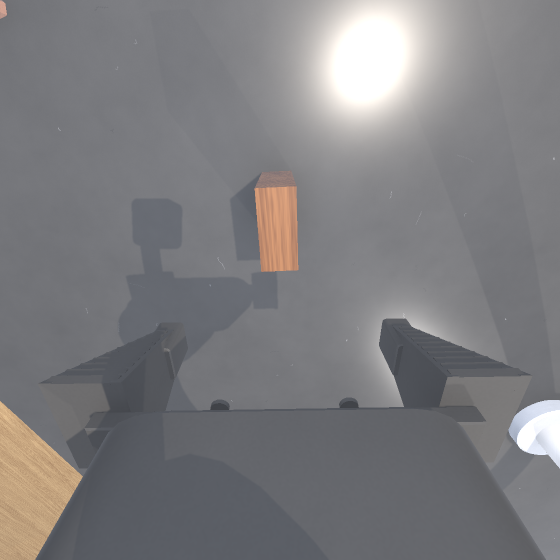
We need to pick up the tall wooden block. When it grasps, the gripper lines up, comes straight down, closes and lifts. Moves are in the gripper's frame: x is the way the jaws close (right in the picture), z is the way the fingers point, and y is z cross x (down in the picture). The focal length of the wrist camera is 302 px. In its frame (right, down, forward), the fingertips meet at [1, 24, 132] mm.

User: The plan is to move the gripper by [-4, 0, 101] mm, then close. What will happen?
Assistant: It's held firmly, and lifts cleanly.
